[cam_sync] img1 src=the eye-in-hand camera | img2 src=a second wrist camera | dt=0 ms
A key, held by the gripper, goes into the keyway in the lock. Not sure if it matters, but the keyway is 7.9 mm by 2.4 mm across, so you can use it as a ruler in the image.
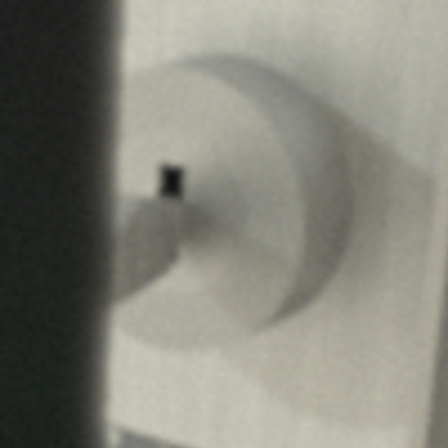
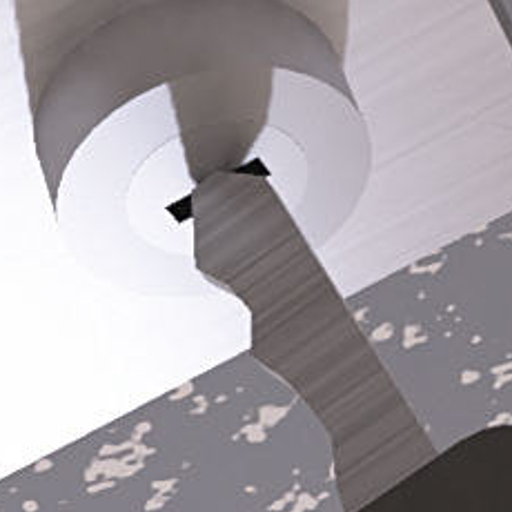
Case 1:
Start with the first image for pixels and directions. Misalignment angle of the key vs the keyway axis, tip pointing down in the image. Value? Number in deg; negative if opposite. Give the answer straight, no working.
-8.2
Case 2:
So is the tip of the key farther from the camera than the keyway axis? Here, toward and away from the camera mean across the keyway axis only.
no
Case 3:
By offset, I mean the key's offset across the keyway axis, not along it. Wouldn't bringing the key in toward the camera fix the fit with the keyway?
No
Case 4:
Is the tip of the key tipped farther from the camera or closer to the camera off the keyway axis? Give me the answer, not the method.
closer
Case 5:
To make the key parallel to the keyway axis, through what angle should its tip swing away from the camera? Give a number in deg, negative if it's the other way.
3.8
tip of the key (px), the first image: (177, 212)
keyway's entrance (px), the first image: (169, 212)
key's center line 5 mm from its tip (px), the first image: (142, 234)
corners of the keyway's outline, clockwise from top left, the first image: (159, 162), (185, 167), (179, 262), (154, 256)
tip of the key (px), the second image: (211, 188)
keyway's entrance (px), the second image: (218, 190)
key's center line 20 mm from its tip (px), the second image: (327, 382)
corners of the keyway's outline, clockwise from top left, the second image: (163, 206), (258, 155), (272, 173), (179, 224)
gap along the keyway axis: 0 mm
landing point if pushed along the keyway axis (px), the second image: (209, 185)
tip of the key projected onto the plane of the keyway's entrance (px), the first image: (179, 211)
